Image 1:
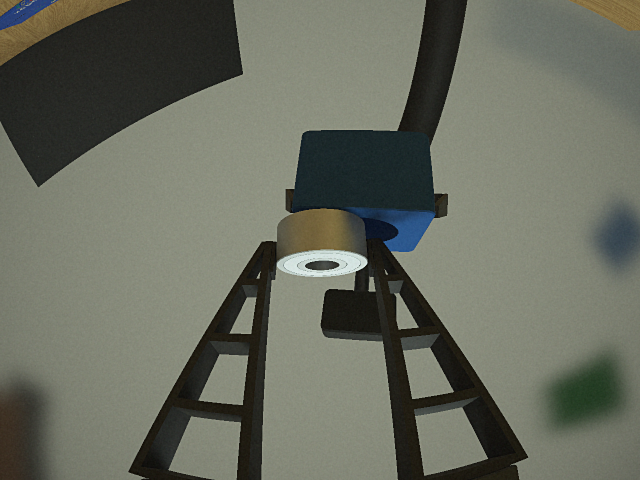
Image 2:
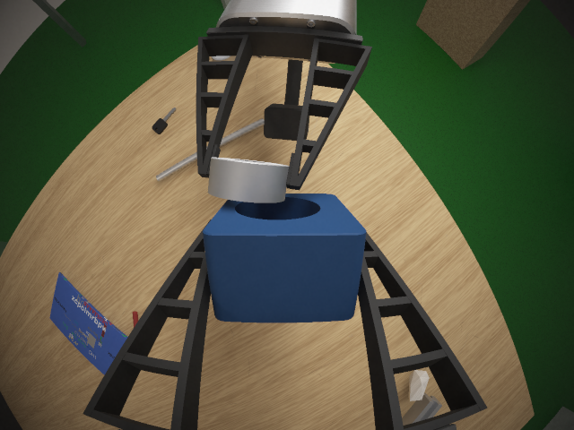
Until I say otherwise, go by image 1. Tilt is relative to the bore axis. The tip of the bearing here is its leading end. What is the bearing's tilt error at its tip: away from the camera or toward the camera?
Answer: The tip is off by 5° away from the camera.

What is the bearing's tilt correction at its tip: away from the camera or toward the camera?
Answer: The tip needs 5° toward the camera.

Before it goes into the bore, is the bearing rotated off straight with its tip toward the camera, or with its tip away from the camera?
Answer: It's rotated with its tip away from the camera.

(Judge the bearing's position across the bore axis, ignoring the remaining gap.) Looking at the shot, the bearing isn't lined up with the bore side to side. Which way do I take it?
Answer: Right

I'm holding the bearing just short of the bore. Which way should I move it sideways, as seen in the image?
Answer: Right.

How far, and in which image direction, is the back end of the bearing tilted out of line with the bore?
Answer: 7° to the right

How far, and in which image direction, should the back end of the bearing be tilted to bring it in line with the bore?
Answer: 7° to the left

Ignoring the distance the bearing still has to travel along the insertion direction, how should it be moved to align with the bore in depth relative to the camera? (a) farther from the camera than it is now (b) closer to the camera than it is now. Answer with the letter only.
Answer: a

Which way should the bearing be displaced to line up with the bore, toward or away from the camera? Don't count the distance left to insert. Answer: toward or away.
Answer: away

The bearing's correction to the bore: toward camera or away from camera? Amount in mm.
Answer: Away from camera, 9 mm.
